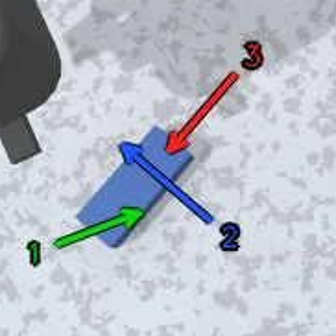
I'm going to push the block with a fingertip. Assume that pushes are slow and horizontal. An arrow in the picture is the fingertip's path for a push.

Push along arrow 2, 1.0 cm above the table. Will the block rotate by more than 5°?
Yes.
